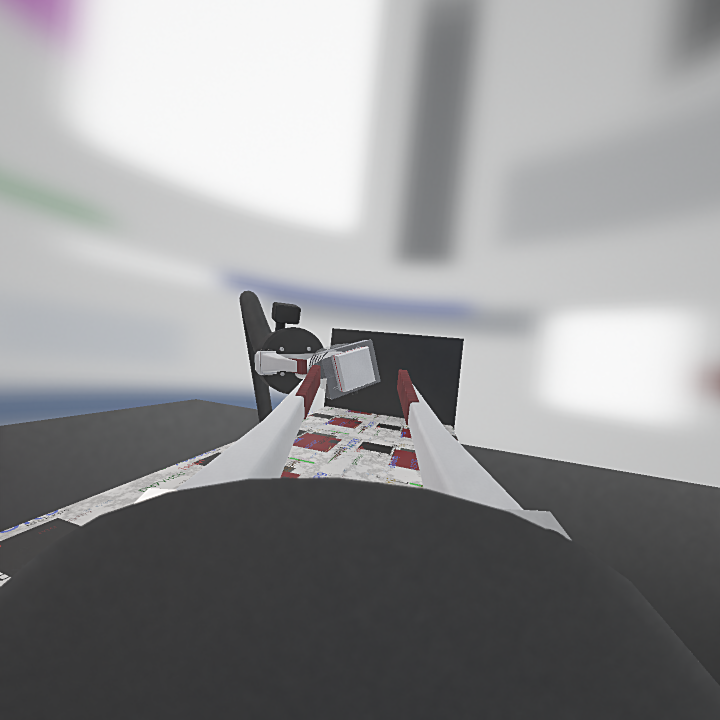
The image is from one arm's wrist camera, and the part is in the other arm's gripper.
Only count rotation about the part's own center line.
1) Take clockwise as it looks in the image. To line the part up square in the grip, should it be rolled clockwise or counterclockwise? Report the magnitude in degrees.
Clockwise, 13°
